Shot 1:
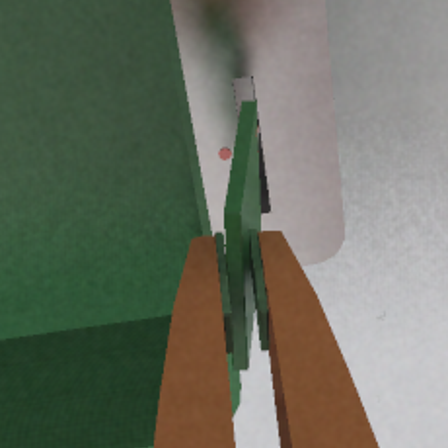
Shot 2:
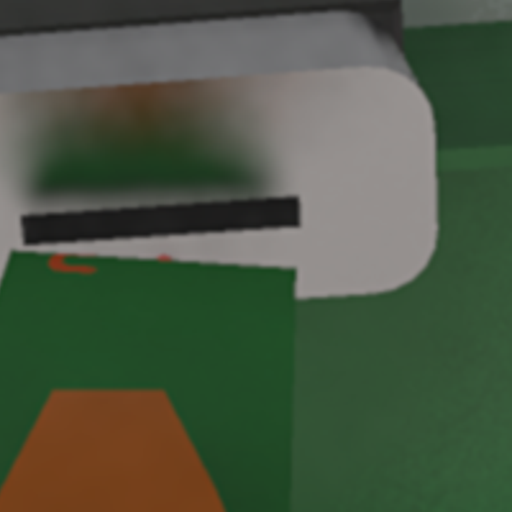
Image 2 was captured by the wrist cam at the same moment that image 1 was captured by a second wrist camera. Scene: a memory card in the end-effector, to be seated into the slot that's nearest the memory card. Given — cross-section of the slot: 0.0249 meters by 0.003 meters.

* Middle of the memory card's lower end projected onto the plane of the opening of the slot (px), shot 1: (248, 145)

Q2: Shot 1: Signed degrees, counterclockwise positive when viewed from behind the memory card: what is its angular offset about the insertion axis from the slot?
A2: -5

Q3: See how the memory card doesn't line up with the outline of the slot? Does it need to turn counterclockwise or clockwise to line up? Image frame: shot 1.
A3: counterclockwise

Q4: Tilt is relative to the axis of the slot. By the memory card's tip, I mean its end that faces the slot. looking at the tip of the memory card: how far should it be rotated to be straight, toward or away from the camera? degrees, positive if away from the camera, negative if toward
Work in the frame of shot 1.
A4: -7°

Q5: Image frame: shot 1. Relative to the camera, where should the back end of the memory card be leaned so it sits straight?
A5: Away from the camera

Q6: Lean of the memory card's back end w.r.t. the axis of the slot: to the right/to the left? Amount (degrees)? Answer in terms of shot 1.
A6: Left, 8°
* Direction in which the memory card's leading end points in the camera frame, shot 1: [0.11, -0.57, 0.81]
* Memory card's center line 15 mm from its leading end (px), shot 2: (131, 380)
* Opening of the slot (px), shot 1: (252, 148)
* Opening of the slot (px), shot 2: (160, 221)
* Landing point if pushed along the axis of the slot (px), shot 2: (151, 228)
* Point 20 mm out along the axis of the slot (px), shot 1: (264, 226)
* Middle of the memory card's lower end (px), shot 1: (252, 174)
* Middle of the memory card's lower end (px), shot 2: (152, 268)
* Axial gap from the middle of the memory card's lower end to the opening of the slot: 0.8 cm
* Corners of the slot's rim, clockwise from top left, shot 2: (19, 214), (299, 195), (301, 227), (23, 246)
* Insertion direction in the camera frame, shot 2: [0.02, -0.27, 0.96]

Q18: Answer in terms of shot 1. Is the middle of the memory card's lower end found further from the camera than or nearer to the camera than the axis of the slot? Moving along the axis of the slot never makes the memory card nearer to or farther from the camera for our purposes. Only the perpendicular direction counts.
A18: Nearer

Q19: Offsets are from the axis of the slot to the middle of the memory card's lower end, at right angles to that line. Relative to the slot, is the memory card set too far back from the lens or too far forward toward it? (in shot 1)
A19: Too far forward toward the lens, 1 mm.
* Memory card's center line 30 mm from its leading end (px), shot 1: (237, 287)
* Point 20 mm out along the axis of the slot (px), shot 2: (162, 328)
